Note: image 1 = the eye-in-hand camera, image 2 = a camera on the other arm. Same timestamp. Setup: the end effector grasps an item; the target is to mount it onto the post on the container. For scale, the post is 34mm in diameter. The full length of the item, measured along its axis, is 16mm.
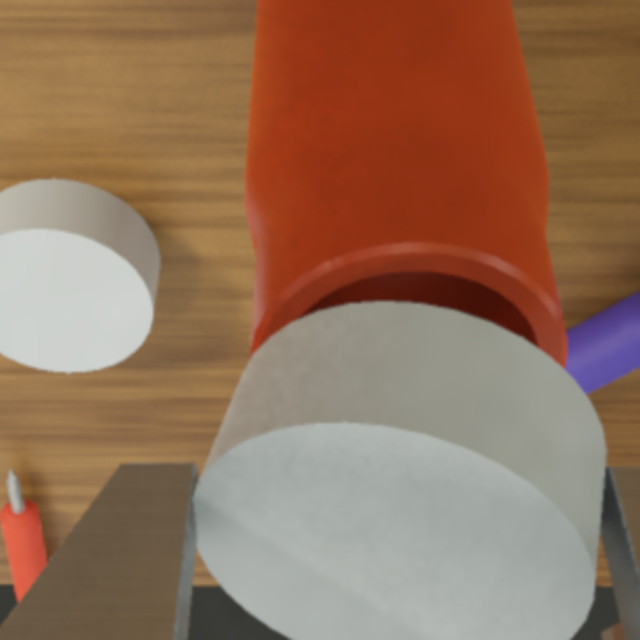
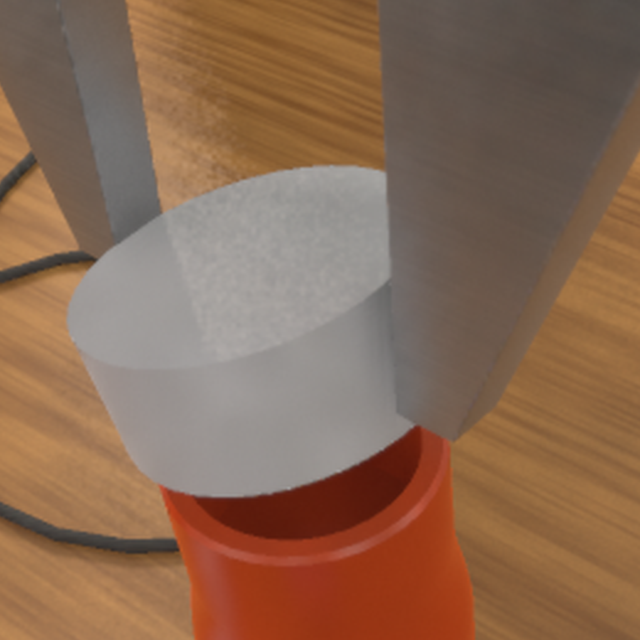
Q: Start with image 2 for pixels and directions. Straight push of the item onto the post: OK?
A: No. Tilt the item's tail end 8° right and 11° to the near side, pivoting on its leading end. Then guide it straight on.
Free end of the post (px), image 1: (408, 369)
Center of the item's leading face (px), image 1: (415, 441)
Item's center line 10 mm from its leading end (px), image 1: (397, 518)
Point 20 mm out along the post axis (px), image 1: (419, 520)
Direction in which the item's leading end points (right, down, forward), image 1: [0.24, -0.70, 0.67]
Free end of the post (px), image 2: (302, 448)
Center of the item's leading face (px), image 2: (289, 386)
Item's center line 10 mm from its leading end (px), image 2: (260, 306)
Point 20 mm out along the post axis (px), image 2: (275, 310)
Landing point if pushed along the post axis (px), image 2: (302, 450)
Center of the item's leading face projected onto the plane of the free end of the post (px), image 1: (410, 371)
